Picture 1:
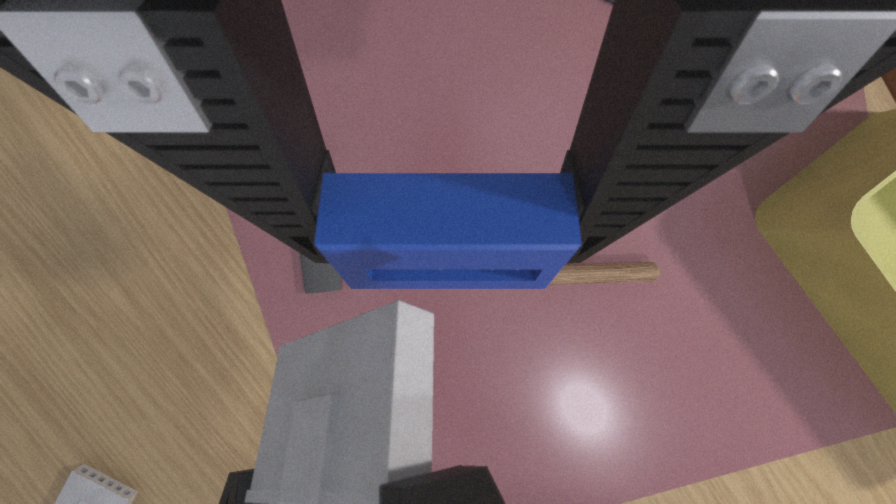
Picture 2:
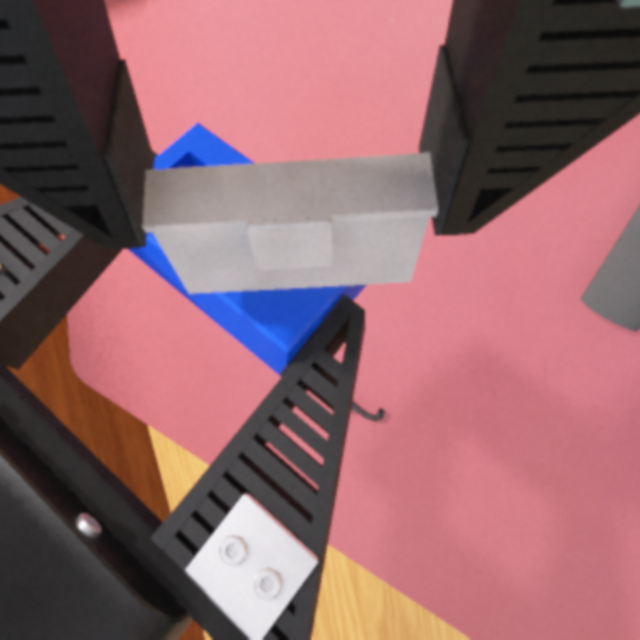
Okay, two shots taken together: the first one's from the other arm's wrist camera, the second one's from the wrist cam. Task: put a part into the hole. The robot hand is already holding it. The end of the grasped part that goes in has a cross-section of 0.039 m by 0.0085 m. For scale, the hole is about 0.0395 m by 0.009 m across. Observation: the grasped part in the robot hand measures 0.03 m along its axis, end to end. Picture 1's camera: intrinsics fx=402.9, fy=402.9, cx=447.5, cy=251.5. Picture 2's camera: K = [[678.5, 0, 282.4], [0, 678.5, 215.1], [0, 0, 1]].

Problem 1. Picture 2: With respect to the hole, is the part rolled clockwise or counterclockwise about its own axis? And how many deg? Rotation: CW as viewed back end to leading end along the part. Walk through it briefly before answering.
Across its leading end, its midline runs from (189, 271) to (407, 260)
Matched to the hole, that would run from (217, 205) to (386, 332)
So it's rolled about 42° counterclockwise
So: Counterclockwise, 42°
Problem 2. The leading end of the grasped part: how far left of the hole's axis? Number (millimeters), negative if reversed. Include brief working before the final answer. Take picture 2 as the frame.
Leading end at (297, 266), hole at (241, 213)
Gap along the axis ≈ 14.1 mm
Pushed straight in, it lands at (294, 299)
Its miss has a component of 54.7 px right
Scale that way ≈ 4.9 px/mm
Offset = 54.7 / 4.9 = 11.2 mm
So: -11.2
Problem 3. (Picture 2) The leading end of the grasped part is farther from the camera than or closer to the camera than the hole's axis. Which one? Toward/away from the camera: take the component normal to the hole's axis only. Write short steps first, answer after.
Picture 2: leading end at (297, 266), hole at (241, 213)
Picture 1: leading end at (348, 330), hole at (453, 275)
Let g be the gap along the axis, d the offset away from picture 2's camera, and s the offset to the right in picture 2
s ≈ 11.2 mm
In picture 2 it looks -9.9 mm out along the axis: 0.53 g + 0.85 d - 0.06 s = -9.9
In picture 1 it looks 10.9 mm out along the axis: 0.95 g + 0.24 d + 0.19 s = 10.9
Solving: g = 14.2 mm, d = -19.7 mm
So: Closer
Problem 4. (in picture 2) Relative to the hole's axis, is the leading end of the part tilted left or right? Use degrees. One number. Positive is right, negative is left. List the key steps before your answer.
Leading end at (297, 266)
20 mm back along its center line: (291, 218)
If it were straight, that would be at (303, 205)
The difference has a component of 12.6 px left
At about 6.53 px/mm, that's 12.6 / 6.53 = 1.9 mm
Its back end leans asin(1.9 / 20) = 5° that way, so its leading end points right
So: 5
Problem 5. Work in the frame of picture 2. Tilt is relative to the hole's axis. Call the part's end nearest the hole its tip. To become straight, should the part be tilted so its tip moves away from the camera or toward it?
It should be tilted so its tip moves toward the camera.
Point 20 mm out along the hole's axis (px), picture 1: (454, 364)
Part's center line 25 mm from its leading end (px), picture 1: (331, 472)
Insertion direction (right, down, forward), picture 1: [0.00, -0.93, 0.36]
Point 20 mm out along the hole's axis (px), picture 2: (238, 156)
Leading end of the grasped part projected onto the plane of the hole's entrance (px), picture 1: (354, 264)
